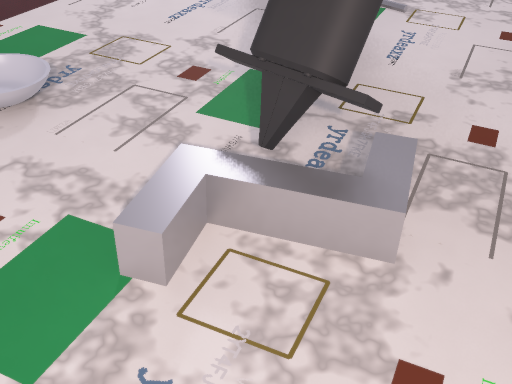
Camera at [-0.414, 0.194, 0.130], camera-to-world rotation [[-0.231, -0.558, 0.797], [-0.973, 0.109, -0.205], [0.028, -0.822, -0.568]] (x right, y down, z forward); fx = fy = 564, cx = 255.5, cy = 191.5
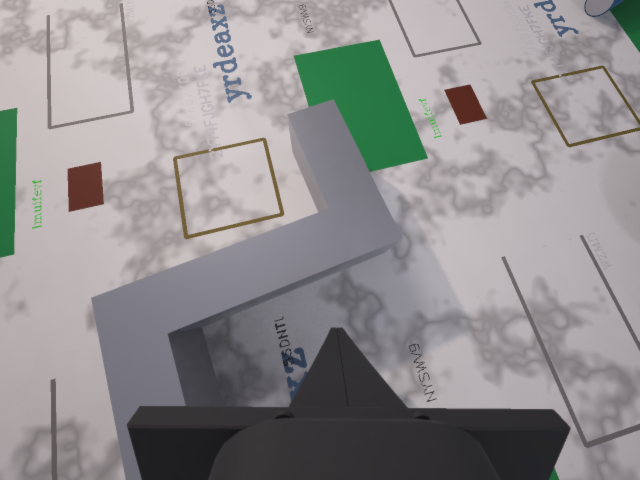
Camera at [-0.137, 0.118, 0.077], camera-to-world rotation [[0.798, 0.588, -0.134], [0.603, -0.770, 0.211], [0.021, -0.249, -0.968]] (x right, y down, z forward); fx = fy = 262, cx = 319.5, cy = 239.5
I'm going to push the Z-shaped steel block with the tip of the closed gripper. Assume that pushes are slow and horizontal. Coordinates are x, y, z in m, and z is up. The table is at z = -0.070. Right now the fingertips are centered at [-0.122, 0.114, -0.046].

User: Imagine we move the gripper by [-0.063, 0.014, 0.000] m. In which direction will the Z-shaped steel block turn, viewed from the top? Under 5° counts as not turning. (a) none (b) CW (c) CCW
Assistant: c

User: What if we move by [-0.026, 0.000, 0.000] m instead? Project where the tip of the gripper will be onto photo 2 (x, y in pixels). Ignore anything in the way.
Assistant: [290, 300]

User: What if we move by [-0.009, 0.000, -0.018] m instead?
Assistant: [318, 321]
